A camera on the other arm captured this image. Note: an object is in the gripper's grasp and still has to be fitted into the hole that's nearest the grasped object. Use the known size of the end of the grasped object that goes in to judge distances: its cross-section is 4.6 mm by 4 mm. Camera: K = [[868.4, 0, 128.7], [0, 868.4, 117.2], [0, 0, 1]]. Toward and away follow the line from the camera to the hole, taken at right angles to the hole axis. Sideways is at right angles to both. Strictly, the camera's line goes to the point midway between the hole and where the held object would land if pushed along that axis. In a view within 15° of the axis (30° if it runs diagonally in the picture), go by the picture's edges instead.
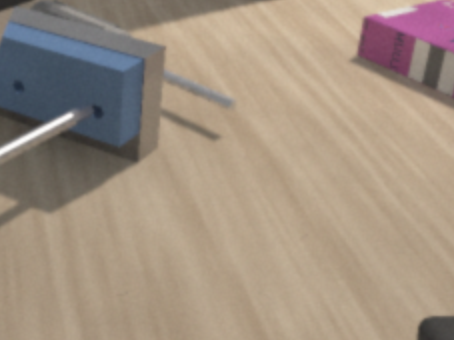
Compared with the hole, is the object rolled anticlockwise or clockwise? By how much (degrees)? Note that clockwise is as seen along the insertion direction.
Hard to tell from this view: somewhere between 24° clockwise and 19° anticlockwise. I'd look again from closer, or from another side.
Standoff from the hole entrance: 3.8 mm
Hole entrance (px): [96, 112]
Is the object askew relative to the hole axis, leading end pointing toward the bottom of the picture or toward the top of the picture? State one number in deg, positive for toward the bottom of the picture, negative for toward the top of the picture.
3
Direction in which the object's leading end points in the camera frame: [0.58, -0.33, 0.75]
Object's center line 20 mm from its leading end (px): [48, 130]
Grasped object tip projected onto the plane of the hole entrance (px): [95, 105]
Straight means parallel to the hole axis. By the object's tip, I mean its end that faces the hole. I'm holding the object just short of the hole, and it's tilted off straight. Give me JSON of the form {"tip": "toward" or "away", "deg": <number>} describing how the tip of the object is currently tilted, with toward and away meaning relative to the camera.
{"tip": "toward", "deg": 3}
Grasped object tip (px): [88, 109]
